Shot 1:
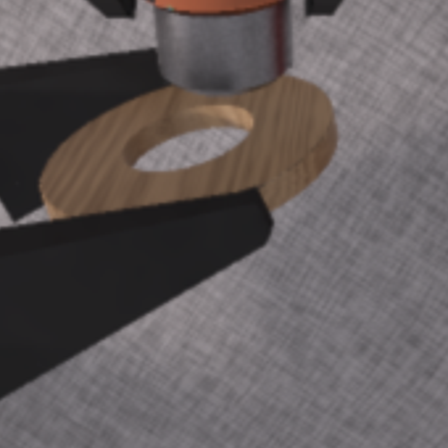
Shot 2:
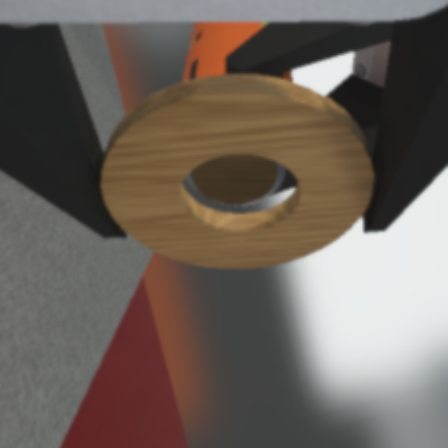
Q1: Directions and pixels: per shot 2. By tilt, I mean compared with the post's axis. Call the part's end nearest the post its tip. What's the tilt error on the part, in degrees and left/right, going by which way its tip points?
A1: 3° left
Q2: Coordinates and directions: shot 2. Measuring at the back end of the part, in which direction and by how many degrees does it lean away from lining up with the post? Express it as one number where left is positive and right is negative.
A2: -3°
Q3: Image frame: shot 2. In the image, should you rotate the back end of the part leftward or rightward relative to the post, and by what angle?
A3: Leftward, 3°
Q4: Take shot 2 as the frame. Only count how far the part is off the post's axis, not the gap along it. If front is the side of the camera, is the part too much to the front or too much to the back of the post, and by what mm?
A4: Too much to the front, 8.2 mm.
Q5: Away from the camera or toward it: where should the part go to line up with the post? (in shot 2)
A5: Away from it
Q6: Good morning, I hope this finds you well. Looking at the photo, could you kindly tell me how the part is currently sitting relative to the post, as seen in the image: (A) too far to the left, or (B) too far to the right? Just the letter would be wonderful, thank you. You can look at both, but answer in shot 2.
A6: B
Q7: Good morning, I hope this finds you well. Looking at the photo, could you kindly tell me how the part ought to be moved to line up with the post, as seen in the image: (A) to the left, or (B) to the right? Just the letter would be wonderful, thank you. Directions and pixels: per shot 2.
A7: A
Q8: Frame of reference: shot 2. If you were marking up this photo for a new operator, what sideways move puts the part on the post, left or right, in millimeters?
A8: Left, 1.5 mm
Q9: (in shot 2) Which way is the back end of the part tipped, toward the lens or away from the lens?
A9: Away from the lens
